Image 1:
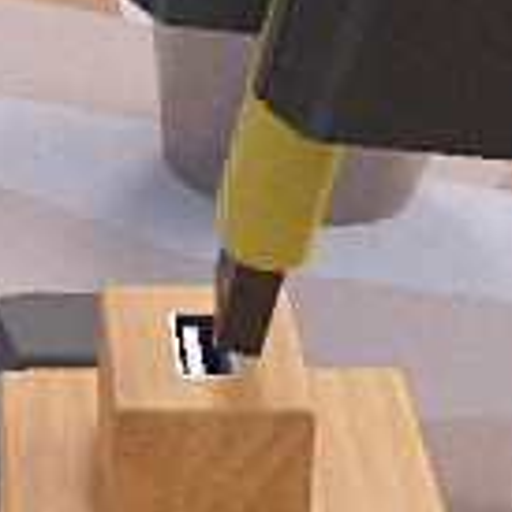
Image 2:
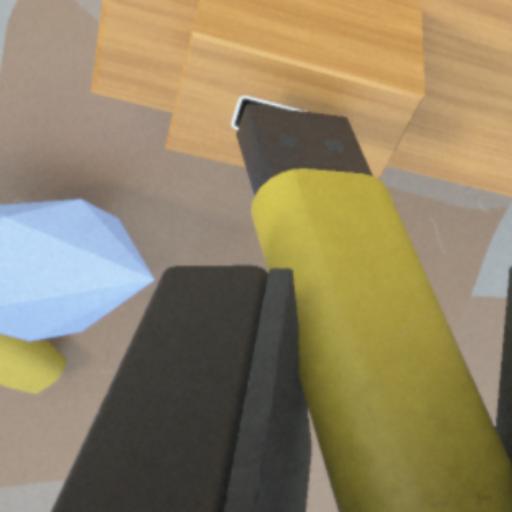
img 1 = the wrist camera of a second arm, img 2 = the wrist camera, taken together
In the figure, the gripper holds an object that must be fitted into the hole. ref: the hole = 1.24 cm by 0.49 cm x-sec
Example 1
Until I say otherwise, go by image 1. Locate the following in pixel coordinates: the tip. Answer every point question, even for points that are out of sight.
(236, 313)
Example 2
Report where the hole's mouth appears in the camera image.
(202, 344)
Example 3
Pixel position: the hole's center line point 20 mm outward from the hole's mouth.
(209, 157)
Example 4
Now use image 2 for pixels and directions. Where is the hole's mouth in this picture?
(290, 125)
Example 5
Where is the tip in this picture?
(292, 125)
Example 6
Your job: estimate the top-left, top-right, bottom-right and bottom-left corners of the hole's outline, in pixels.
(242, 96), (347, 124), (335, 151), (233, 126)
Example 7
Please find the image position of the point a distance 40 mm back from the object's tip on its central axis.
(410, 442)
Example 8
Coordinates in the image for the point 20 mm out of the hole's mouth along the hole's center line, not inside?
(275, 264)
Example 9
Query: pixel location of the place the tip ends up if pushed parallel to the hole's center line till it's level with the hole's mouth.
(294, 105)
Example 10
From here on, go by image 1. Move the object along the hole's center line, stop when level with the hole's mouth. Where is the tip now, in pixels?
(235, 342)
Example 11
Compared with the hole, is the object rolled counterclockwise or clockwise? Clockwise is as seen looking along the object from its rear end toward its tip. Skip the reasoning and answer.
Clockwise
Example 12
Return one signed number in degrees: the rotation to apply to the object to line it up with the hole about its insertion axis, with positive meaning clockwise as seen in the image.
-3.8
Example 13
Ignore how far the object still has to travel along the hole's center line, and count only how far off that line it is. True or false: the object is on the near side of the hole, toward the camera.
False
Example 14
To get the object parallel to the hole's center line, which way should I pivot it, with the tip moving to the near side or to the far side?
Near side
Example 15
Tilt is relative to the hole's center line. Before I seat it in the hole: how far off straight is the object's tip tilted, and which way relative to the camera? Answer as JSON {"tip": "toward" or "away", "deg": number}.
{"tip": "away", "deg": 15.3}
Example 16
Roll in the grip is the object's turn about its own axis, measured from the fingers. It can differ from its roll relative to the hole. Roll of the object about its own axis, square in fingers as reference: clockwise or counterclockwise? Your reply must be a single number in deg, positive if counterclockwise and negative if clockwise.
-24.5
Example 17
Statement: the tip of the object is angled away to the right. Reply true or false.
false
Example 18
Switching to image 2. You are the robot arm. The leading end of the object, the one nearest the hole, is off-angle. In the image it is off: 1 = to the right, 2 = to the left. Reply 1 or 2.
2
